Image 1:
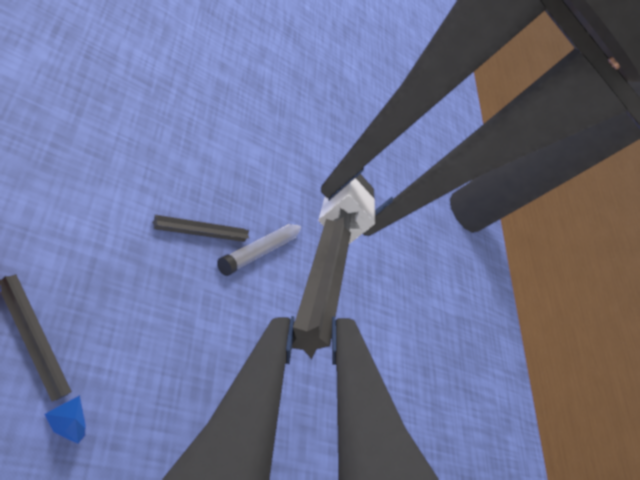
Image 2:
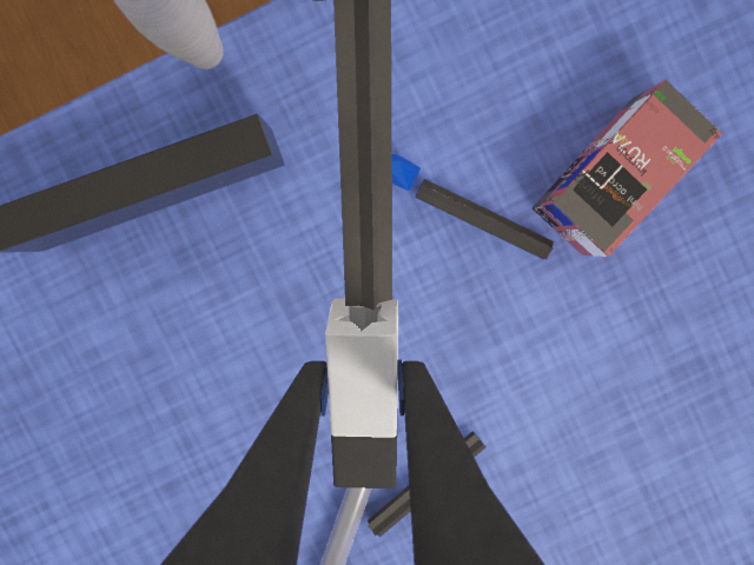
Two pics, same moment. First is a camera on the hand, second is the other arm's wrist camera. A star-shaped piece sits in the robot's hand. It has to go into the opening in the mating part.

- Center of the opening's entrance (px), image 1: (346, 221)
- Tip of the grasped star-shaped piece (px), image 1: (336, 229)
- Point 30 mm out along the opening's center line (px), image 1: (343, 247)
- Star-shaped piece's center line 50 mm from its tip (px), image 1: (323, 282)
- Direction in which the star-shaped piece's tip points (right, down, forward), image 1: [0.12, -0.42, 0.90]
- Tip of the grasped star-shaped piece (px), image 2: (367, 299)
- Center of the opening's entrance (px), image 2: (363, 315)
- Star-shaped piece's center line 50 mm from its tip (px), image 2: (362, 108)
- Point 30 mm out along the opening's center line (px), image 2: (360, 208)
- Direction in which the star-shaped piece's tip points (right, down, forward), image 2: [0.01, 0.90, 0.43]
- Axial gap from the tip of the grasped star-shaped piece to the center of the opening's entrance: 1.8 mm
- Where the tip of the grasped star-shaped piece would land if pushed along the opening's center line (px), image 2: (367, 305)
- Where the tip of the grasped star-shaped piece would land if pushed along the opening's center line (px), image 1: (336, 227)
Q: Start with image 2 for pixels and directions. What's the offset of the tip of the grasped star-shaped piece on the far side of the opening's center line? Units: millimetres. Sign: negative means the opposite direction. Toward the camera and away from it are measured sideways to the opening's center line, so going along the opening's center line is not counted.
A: 5.2
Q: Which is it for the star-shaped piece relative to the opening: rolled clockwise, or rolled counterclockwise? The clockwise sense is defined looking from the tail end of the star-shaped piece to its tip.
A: Counterclockwise
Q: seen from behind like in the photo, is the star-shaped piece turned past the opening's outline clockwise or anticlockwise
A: anticlockwise
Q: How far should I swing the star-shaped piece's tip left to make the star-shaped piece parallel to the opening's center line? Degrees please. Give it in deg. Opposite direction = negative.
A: 0
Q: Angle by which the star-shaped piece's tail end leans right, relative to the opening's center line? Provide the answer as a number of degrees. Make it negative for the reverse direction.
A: 0
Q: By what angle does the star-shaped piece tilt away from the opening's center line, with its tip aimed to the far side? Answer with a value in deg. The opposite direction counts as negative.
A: -3
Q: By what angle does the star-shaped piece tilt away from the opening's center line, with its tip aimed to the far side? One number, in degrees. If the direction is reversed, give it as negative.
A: -3
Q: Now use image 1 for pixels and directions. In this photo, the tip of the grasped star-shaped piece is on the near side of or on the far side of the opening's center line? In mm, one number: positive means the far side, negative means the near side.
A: 3.5
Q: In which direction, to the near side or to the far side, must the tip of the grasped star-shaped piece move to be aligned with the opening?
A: Near side
